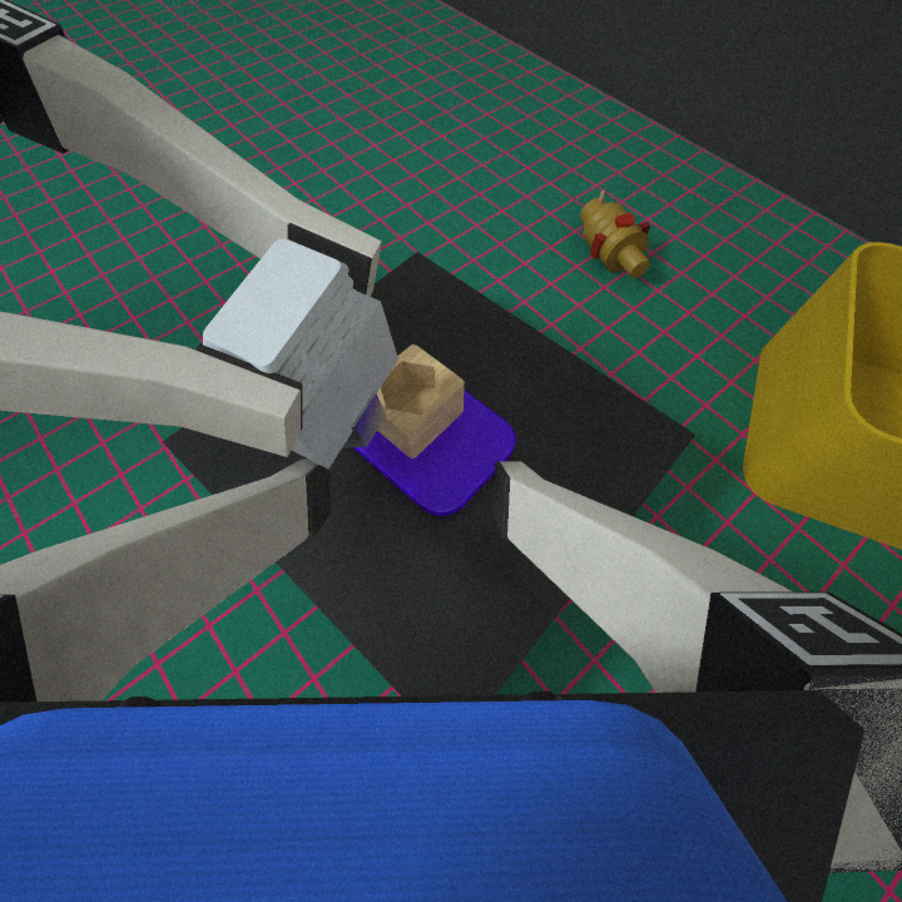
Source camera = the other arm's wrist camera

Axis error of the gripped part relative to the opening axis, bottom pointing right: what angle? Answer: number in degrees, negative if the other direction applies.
4
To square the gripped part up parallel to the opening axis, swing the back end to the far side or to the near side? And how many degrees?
Far side, 6°
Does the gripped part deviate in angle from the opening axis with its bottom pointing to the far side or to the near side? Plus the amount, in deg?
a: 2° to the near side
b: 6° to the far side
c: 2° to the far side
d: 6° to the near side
b
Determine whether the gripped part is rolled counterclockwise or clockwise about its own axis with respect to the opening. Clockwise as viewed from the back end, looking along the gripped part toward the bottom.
Counterclockwise
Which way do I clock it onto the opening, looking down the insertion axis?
Clockwise
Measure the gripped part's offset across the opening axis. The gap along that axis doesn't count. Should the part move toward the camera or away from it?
away
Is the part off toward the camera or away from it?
toward
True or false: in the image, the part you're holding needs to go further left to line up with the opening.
False
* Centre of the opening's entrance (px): [410, 387]
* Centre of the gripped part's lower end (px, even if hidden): [350, 418]
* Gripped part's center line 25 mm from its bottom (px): [329, 387]
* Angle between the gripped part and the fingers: 74°
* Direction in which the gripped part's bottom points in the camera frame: [0.04, 0.32, 0.95]
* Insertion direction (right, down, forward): [0.00, 0.43, 0.90]
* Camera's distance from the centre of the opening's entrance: 19.5 cm
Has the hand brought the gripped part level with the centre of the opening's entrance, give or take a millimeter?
No
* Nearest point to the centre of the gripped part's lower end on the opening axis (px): [408, 369]
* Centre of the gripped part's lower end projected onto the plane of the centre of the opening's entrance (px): [356, 434]
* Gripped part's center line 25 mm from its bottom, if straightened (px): [334, 379]
